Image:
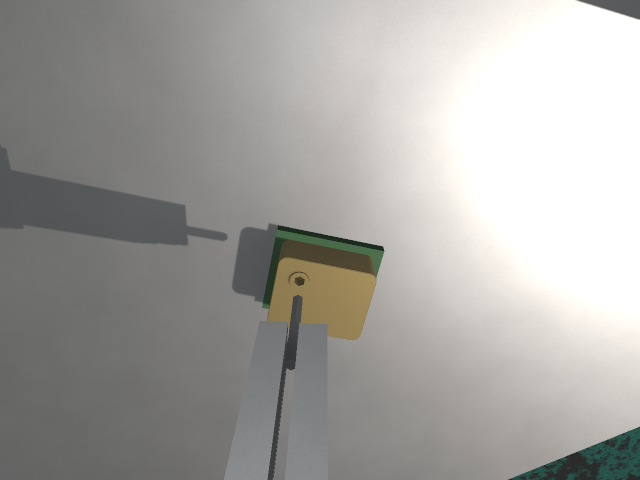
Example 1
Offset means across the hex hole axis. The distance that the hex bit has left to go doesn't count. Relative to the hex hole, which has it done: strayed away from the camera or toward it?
toward
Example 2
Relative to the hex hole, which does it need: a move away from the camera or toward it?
away
